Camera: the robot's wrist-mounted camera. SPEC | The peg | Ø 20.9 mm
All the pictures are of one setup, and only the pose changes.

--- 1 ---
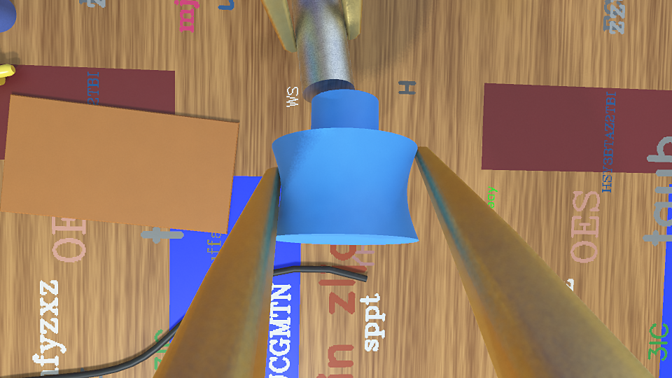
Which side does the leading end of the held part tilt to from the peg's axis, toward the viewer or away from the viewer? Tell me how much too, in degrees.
toward, 5.6°

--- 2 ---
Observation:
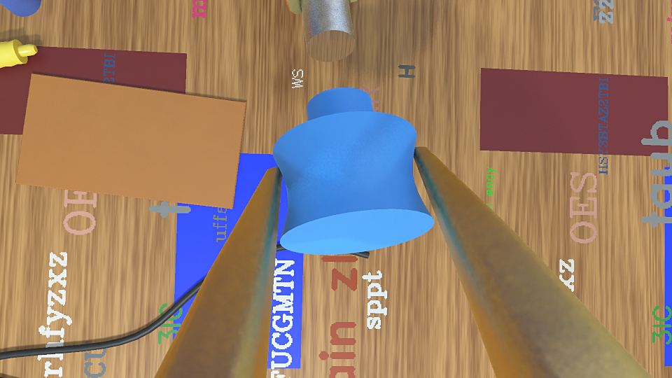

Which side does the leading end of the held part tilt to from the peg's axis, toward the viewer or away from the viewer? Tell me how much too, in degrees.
0.0°

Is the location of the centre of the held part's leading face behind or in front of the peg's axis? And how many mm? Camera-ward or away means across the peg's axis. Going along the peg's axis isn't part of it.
0 mm

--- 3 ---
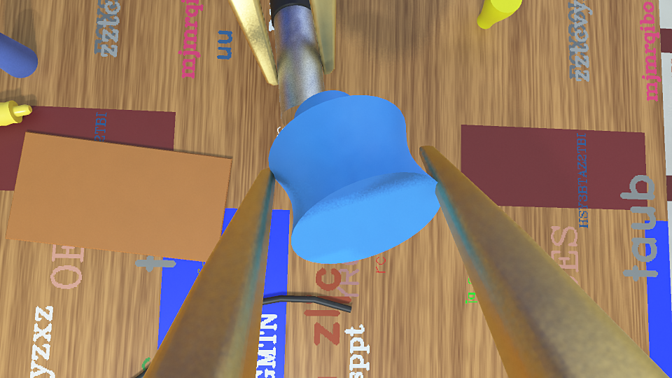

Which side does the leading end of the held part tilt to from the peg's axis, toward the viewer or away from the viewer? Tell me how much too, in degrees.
away, 9.4°

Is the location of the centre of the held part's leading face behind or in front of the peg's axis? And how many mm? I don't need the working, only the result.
in front, 13 mm

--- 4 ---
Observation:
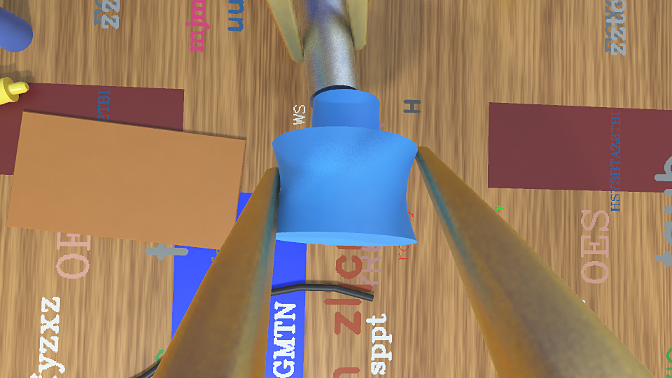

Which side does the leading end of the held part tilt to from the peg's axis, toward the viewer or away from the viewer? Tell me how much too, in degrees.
toward, 9.3°

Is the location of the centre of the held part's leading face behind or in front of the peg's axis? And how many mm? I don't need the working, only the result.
in front, 2 mm

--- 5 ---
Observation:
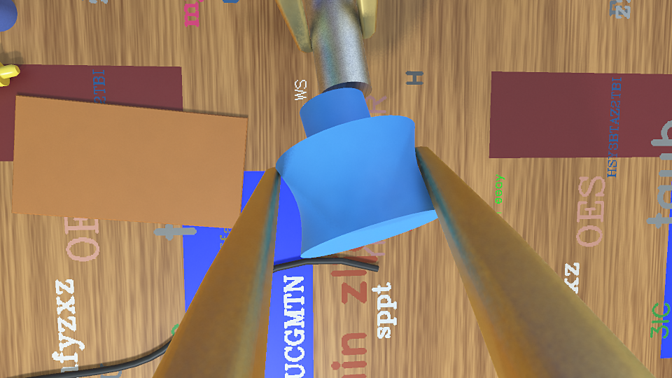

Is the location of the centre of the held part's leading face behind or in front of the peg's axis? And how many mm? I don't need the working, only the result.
0 mm

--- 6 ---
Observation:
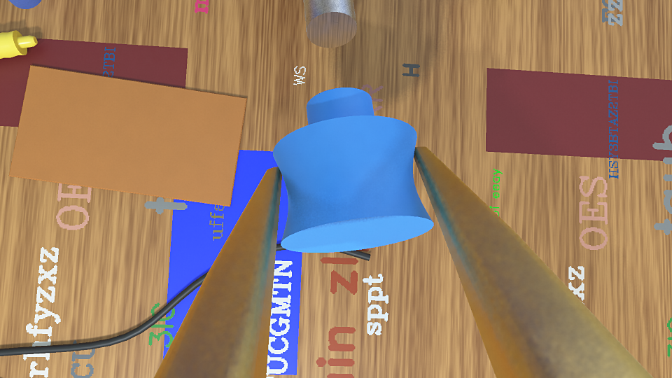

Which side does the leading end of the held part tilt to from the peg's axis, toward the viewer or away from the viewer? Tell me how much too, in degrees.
toward, 5.9°

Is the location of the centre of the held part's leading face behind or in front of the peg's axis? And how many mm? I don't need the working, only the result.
behind, 7 mm

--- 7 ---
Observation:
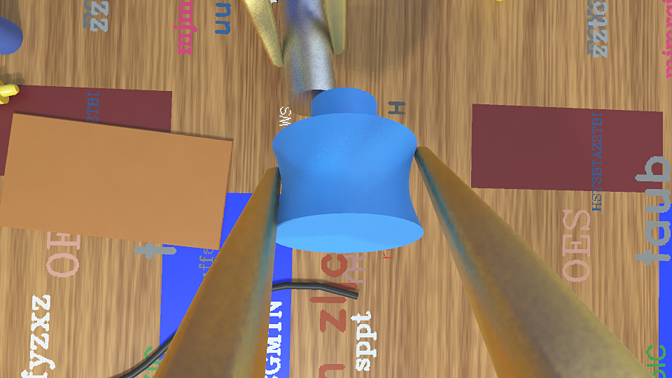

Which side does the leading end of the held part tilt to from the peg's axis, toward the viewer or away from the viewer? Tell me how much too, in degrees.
toward, 0.1°

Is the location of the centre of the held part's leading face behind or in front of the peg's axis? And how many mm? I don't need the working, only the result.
in front, 3 mm

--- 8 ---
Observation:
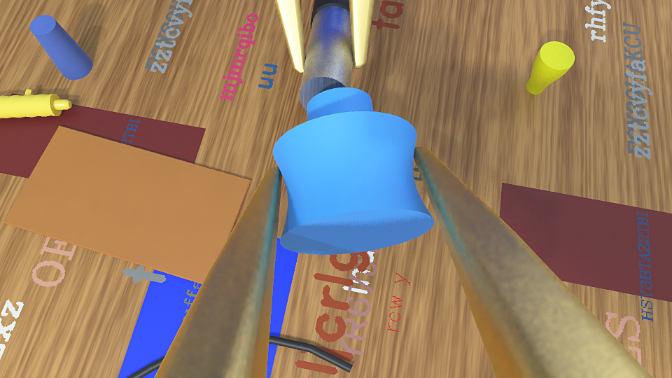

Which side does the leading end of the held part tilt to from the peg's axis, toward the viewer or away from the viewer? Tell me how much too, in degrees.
toward, 19.4°

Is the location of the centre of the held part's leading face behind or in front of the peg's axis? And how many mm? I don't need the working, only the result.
in front, 1 mm
